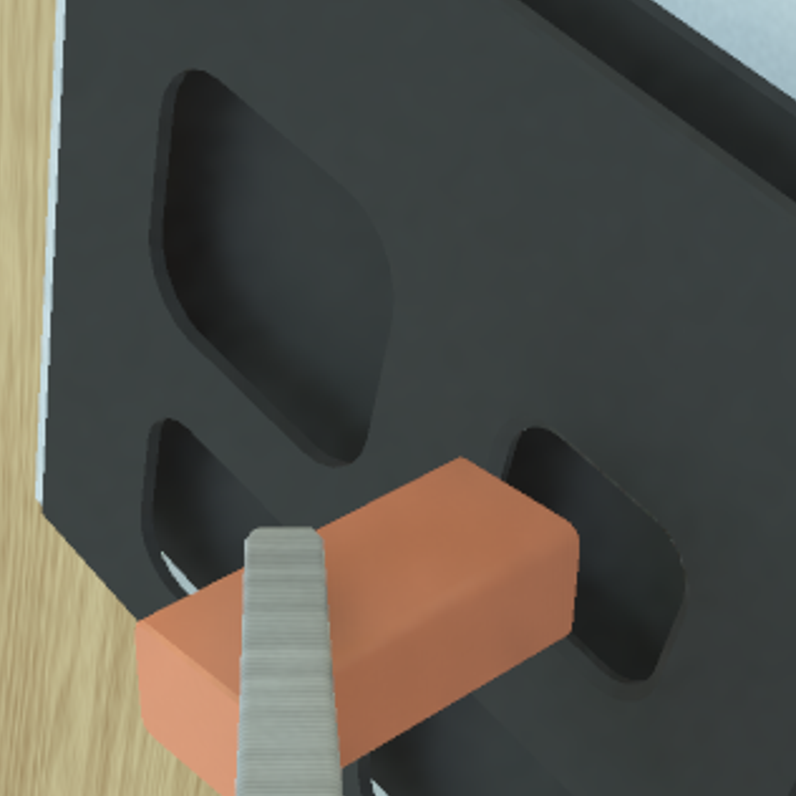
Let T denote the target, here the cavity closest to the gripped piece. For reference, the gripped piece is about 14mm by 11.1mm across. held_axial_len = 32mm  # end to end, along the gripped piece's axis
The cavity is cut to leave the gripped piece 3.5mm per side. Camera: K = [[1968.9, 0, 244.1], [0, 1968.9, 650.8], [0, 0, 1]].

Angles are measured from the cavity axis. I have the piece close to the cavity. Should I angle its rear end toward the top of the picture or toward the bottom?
Top

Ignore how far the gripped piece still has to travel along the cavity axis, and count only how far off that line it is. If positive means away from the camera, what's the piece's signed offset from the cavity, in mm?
-5.8 mm

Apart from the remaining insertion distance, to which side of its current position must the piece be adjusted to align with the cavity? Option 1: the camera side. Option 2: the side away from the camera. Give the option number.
2

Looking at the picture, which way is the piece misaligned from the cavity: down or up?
Up

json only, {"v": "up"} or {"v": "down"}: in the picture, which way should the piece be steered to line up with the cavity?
{"v": "down"}

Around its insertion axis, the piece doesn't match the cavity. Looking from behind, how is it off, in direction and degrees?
Counter-clockwise by 12°

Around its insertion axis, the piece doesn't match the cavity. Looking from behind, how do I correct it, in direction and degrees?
Clockwise by 12°
